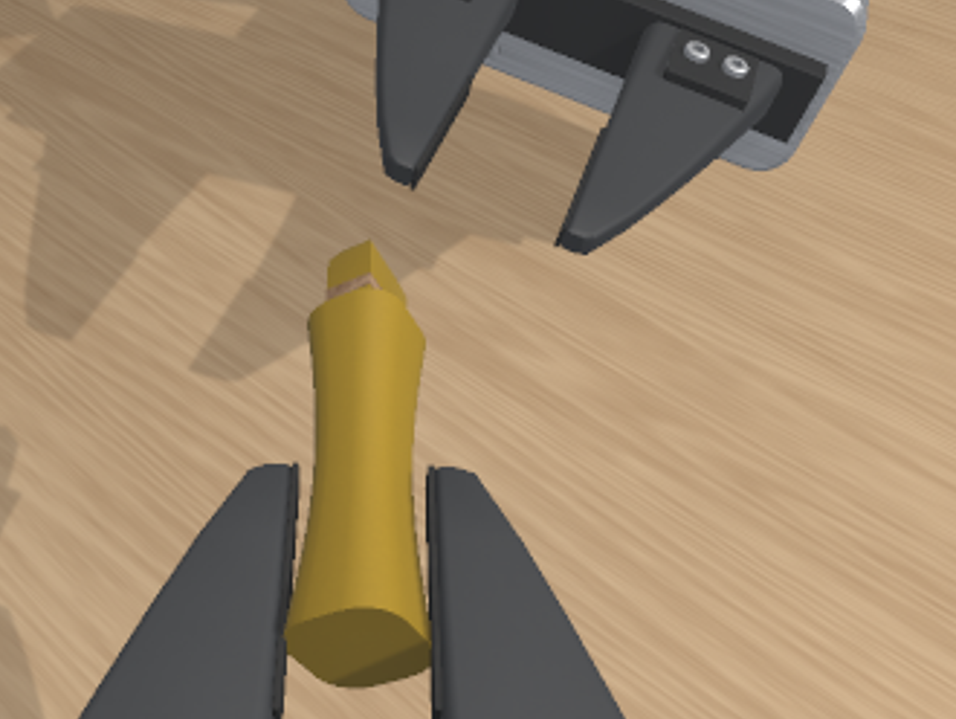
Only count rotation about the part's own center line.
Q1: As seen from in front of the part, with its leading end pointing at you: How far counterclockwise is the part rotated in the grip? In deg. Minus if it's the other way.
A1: -29
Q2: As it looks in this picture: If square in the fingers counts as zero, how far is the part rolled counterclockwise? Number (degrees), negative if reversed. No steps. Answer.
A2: 29
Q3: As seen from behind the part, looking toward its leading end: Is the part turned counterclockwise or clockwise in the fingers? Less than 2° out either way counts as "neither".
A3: counterclockwise
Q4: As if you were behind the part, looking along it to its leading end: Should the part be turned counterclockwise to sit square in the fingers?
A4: no
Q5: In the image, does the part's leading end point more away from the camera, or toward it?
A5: away
